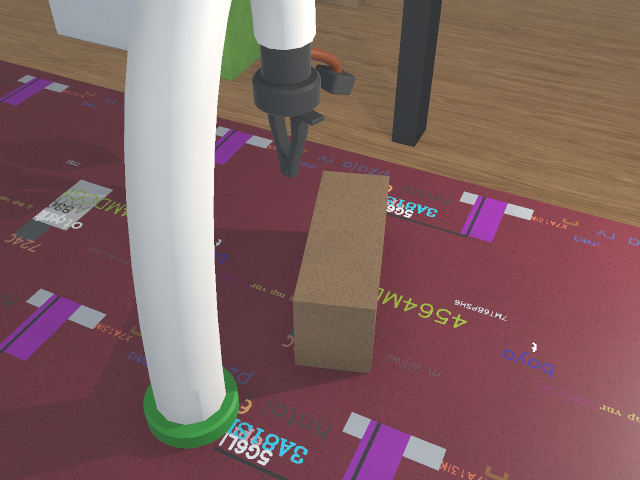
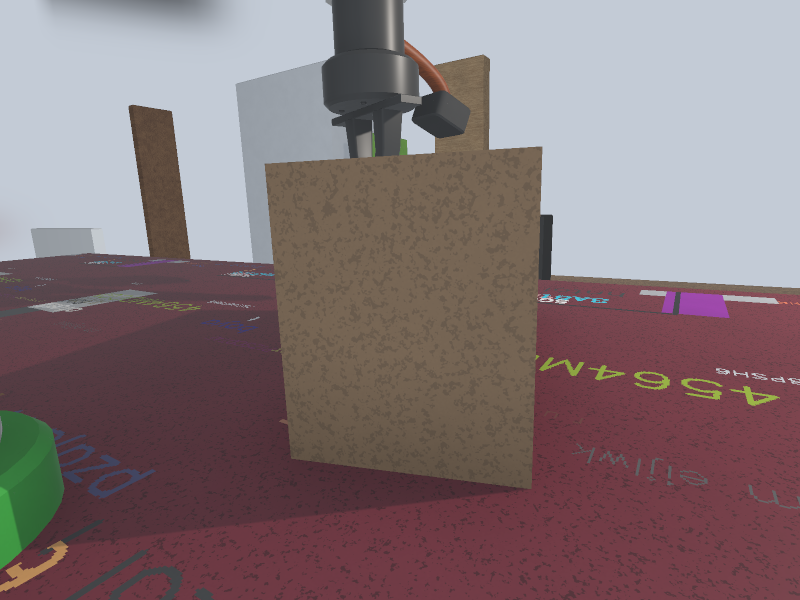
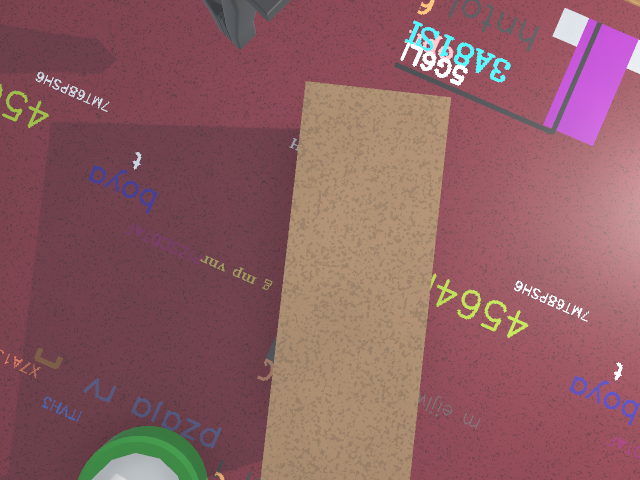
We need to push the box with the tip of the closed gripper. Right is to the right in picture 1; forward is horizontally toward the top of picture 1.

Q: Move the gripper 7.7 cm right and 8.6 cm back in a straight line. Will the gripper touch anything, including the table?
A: Yes
